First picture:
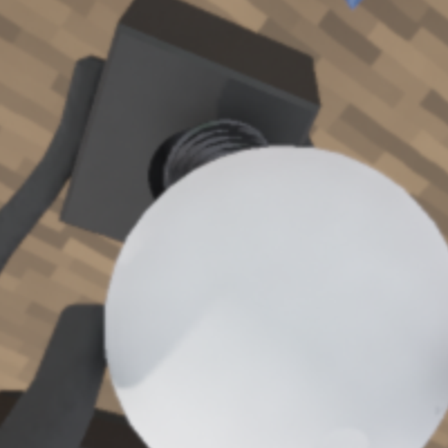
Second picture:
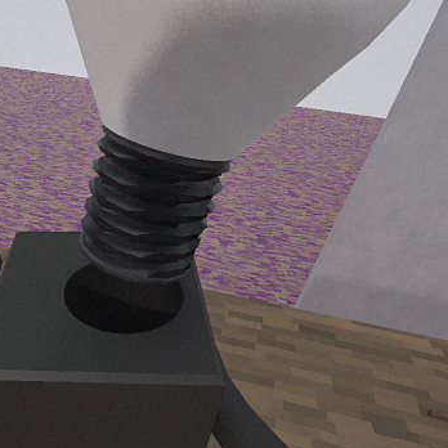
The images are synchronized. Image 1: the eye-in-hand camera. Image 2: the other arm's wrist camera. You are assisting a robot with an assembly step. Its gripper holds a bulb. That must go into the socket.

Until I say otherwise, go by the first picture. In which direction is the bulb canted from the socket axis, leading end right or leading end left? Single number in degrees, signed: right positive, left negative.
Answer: -13

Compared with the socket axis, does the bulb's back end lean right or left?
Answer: right

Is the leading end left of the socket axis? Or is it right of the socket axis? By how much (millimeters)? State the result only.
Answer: right, 3.4 mm

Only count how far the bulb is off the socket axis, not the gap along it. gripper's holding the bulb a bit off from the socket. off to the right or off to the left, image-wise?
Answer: to the right

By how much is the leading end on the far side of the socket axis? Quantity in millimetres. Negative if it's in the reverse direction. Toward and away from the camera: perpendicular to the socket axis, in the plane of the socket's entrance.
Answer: -5.8

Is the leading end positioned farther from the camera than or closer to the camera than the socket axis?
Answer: closer
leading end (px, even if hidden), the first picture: [221, 171]
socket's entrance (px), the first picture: [204, 181]
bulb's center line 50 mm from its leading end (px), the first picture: [273, 293]
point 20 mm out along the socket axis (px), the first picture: [197, 222]
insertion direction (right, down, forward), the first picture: [-0.03, -0.54, 0.84]
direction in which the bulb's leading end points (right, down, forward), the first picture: [-0.25, -0.52, 0.81]
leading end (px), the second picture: [133, 254]
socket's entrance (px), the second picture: [123, 291]
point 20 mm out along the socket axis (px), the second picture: [126, 209]
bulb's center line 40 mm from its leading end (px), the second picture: [194, 49]
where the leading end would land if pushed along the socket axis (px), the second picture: [132, 274]
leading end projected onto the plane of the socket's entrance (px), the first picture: [222, 160]

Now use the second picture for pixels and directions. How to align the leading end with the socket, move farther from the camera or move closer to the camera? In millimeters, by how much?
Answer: closer, 6.5 mm

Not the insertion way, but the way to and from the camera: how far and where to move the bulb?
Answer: 6.5 mm closer to the camera
